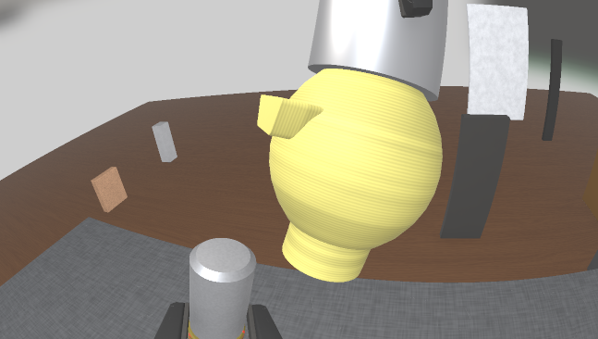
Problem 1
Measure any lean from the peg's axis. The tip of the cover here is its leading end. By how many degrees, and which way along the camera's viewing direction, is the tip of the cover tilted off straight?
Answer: 10° toward the camera
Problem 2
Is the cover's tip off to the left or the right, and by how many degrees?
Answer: The left, 6°
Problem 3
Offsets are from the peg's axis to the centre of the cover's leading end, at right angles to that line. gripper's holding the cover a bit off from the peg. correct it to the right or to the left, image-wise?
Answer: to the left
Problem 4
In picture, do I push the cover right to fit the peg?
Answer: No
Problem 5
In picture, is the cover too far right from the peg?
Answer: Yes
